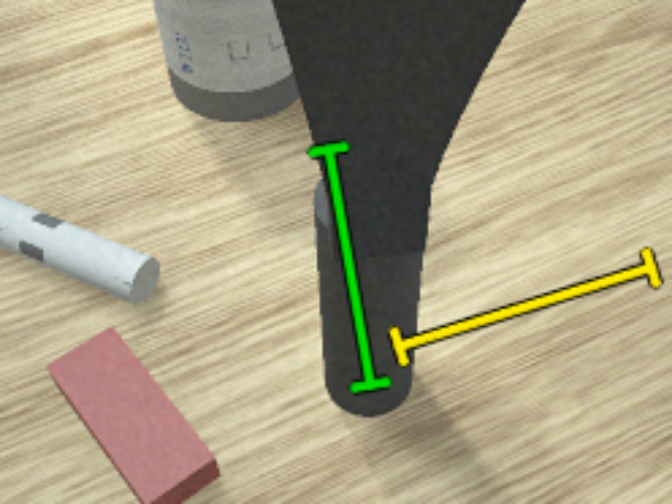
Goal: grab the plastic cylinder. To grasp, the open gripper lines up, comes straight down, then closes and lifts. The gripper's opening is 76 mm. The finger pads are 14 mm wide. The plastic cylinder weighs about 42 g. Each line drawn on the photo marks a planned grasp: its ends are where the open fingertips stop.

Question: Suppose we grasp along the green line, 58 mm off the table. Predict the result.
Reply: It's held firmly, and lifts cleanly.
